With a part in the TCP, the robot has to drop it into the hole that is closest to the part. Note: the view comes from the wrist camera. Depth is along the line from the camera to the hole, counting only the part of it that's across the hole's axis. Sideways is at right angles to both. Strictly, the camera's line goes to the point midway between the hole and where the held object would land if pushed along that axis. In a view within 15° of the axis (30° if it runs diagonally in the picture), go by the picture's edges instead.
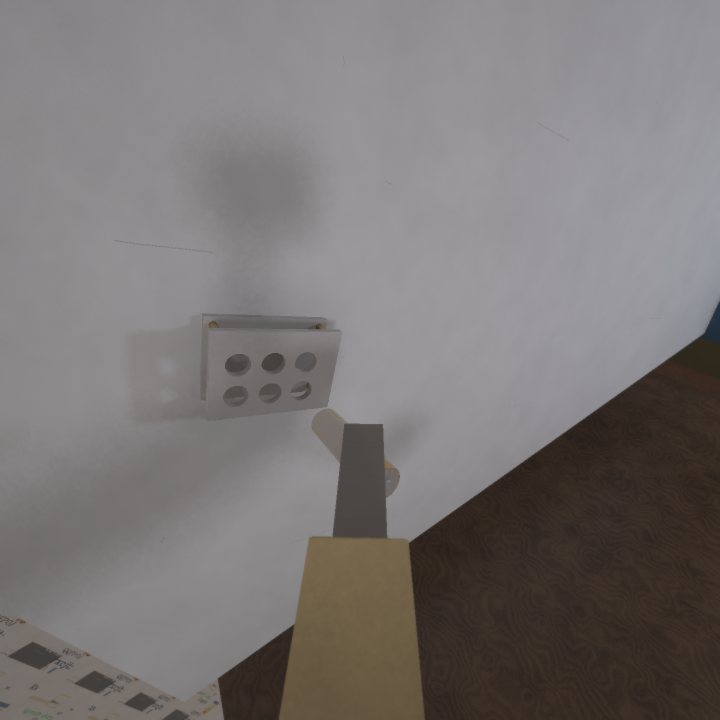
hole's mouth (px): (273, 363)
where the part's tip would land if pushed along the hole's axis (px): (281, 361)
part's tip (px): (324, 421)
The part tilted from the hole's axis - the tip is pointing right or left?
left
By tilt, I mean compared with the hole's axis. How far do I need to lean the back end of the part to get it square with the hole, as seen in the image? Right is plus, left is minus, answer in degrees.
-5°
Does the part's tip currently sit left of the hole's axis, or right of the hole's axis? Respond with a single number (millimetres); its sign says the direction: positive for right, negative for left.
4.7
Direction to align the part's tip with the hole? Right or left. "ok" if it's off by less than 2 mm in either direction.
left
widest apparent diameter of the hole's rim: 25 px
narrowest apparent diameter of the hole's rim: 20 px
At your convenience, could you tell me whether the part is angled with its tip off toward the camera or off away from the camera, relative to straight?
Away
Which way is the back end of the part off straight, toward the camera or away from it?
Toward the camera, by 6°.
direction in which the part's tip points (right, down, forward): [-0.51, -0.31, 0.80]
